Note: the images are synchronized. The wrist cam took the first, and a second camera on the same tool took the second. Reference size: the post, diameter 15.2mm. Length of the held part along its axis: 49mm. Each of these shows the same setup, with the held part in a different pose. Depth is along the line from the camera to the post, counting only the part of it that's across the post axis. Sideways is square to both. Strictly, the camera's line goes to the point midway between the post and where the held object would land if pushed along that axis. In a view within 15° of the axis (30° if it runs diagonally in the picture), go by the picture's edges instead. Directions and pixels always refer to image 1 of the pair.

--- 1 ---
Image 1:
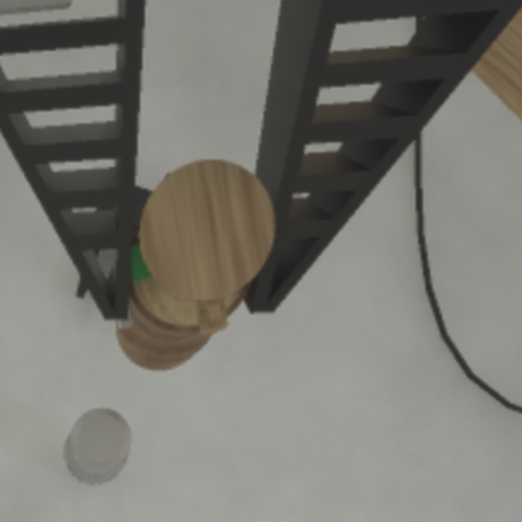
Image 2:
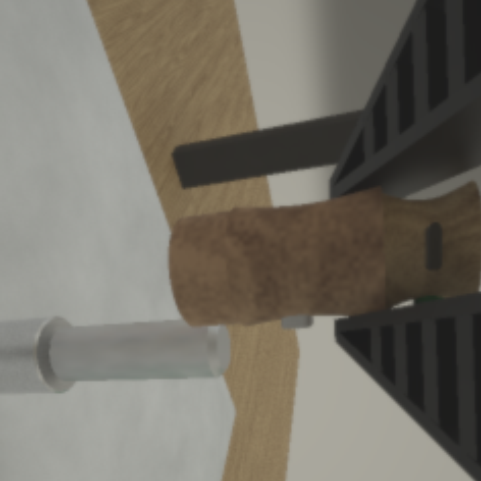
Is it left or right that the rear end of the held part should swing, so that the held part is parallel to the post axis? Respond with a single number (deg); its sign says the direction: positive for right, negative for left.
0.0

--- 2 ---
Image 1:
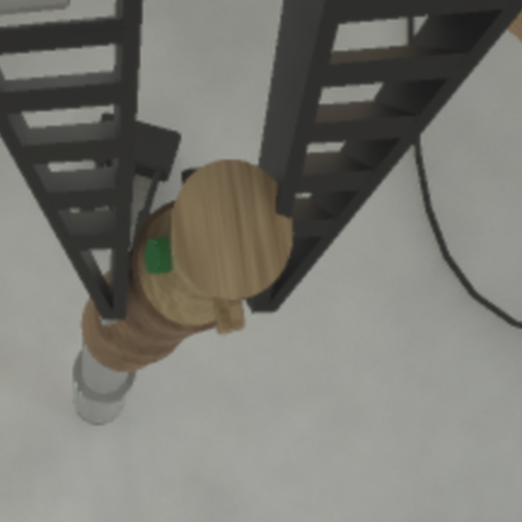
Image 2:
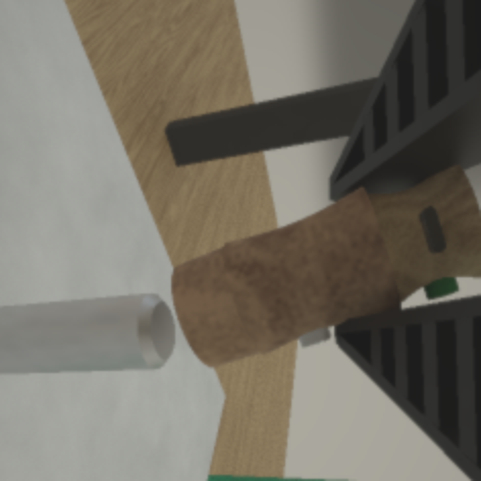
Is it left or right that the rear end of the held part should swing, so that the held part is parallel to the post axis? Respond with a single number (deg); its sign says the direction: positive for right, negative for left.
-14.4

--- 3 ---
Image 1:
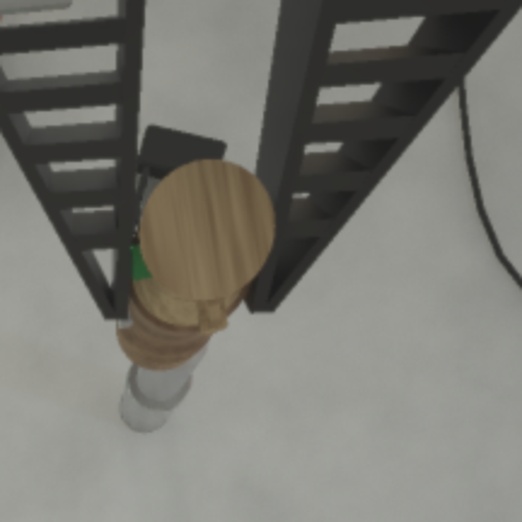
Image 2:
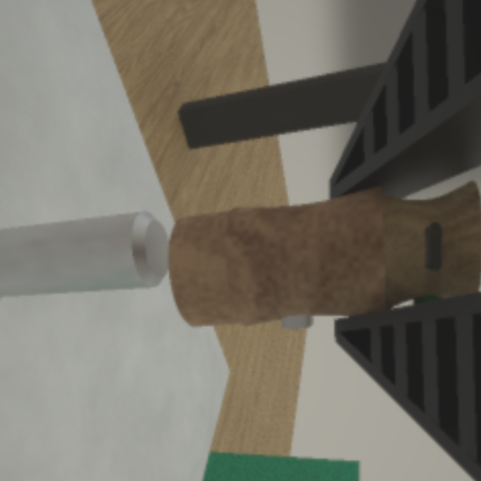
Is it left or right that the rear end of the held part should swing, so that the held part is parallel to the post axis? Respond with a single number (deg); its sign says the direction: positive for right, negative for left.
-2.1

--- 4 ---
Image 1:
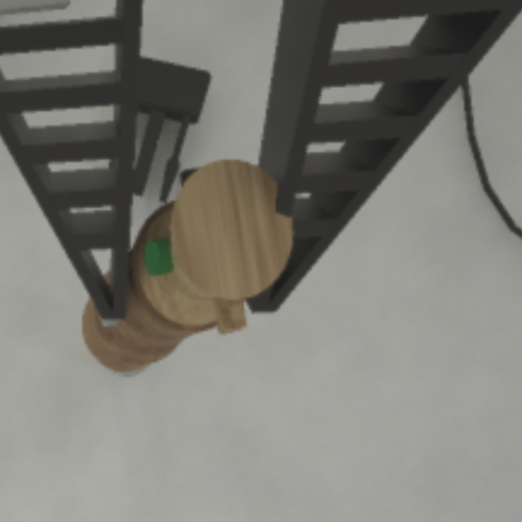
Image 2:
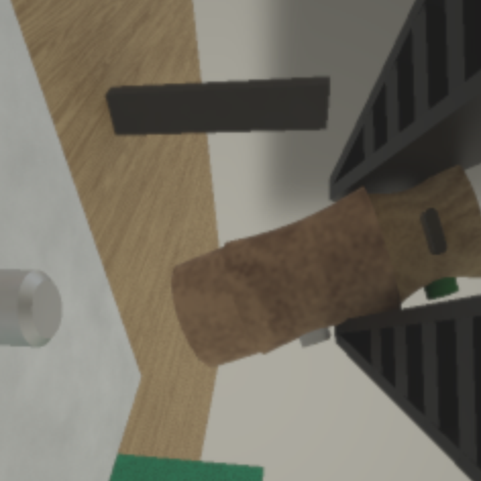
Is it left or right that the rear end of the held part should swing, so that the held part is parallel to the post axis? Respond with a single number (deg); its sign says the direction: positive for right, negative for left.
-19.5

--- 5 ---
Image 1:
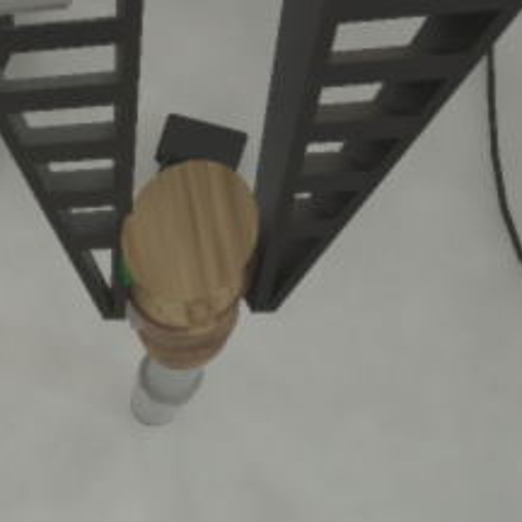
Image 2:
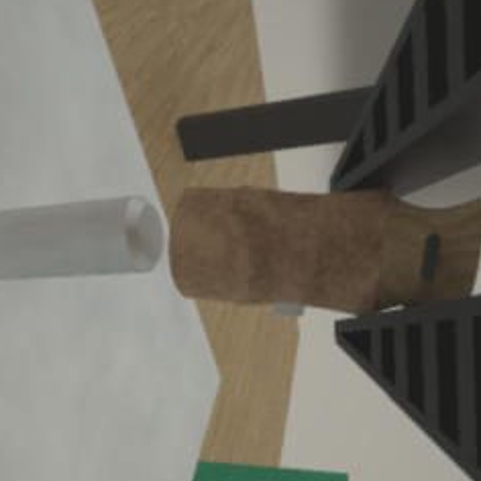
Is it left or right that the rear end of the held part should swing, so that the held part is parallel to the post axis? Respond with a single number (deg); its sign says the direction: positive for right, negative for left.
6.3

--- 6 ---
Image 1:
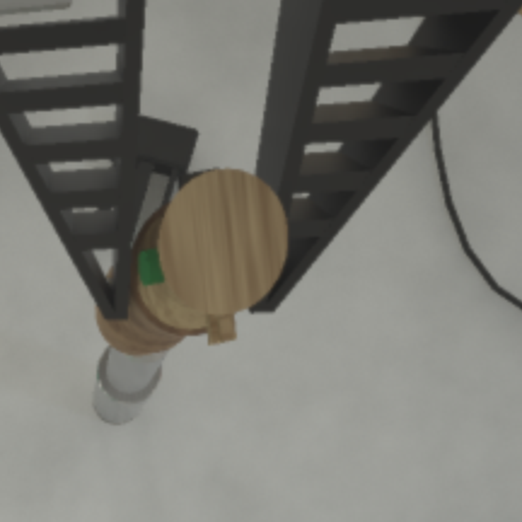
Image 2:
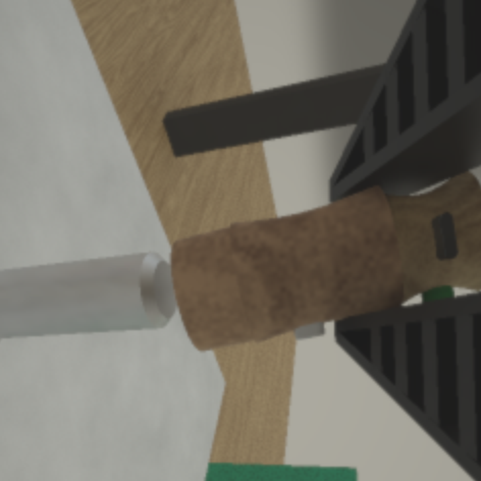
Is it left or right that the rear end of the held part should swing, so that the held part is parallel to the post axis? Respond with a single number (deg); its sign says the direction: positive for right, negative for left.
-10.8
